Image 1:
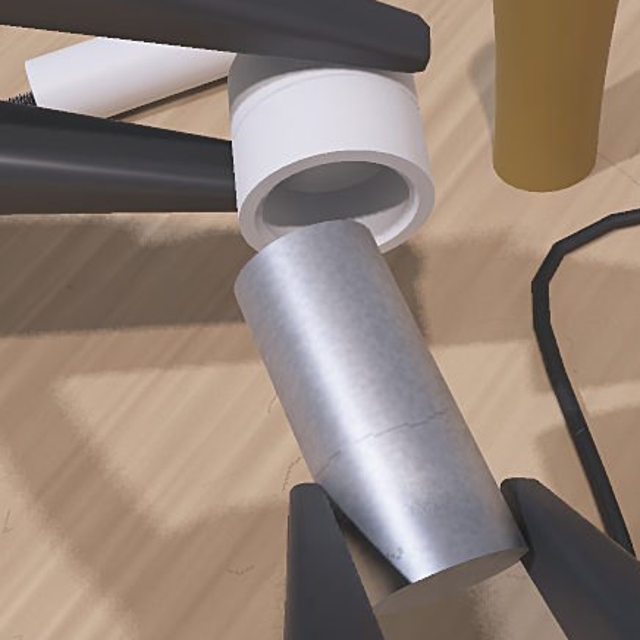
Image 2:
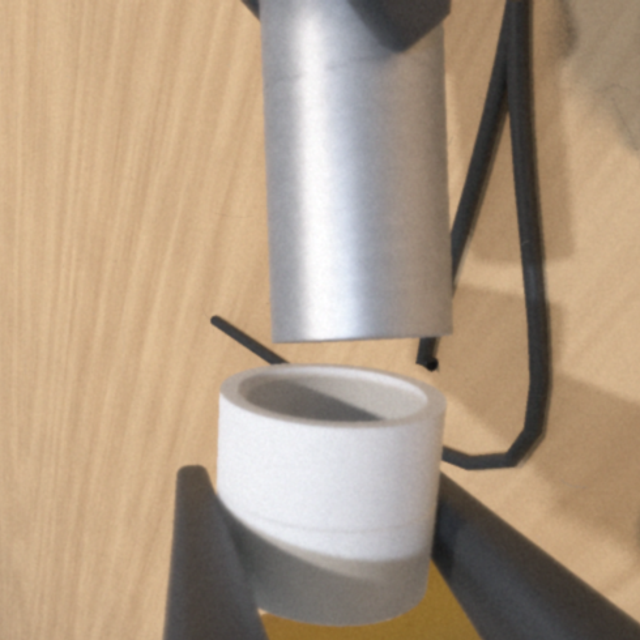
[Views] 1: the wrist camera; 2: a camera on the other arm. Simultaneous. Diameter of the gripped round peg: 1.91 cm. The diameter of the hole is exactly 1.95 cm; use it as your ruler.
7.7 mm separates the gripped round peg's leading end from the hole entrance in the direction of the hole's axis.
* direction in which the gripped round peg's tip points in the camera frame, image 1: [-0.31, -0.86, 0.40]
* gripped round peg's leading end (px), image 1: (303, 266)
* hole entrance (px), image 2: (329, 392)
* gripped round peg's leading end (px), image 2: (359, 338)

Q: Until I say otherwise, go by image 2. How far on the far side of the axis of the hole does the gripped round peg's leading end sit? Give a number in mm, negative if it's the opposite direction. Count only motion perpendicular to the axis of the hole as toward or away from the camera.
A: -4.1

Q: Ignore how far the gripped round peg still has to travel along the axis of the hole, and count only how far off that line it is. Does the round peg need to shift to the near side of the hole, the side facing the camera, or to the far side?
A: far

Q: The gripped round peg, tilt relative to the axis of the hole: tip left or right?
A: right

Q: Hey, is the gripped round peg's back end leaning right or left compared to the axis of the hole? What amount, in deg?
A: left, 6 degrees

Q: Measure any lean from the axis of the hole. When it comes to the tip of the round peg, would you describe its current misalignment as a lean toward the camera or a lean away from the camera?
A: Toward

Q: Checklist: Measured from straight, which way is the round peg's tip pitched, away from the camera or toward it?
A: The tip is pitched 15° toward the camera.

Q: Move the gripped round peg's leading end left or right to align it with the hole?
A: left

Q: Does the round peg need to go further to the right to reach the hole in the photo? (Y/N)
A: N
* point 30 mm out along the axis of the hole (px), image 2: (348, 129)
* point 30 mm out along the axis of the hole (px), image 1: (363, 418)
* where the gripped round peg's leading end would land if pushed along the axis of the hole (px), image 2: (354, 404)
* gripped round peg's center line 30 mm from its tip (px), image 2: (350, 67)
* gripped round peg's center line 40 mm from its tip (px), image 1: (433, 548)
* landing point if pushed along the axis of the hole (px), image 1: (297, 217)
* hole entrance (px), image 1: (335, 213)

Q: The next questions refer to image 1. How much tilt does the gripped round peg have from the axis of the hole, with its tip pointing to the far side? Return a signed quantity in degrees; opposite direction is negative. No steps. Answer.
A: -4
